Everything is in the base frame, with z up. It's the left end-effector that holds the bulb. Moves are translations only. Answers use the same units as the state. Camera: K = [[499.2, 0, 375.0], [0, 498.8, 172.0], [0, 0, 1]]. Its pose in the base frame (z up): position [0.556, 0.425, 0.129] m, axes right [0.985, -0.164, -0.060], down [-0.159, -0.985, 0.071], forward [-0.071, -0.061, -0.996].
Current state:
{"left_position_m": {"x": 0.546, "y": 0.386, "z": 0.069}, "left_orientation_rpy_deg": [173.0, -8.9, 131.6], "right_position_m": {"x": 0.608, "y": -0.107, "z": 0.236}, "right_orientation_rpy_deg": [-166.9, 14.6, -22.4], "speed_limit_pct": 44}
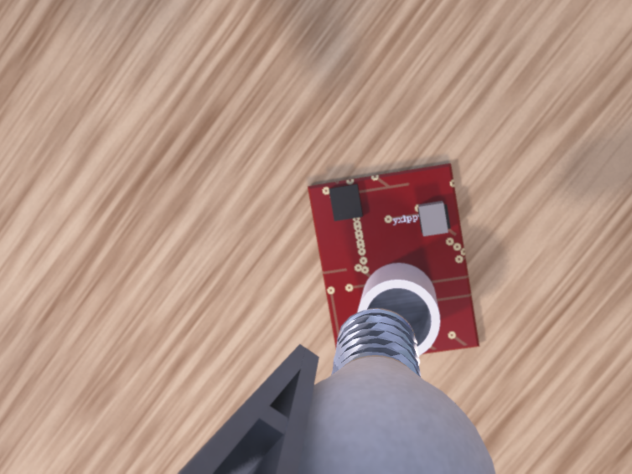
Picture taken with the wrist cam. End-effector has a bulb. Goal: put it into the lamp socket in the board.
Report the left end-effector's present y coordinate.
0.386 m
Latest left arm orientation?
[173.0, -8.9, 131.6]
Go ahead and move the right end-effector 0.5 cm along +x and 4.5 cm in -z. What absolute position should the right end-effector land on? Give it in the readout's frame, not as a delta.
{"x": 0.613, "y": -0.107, "z": 0.191}
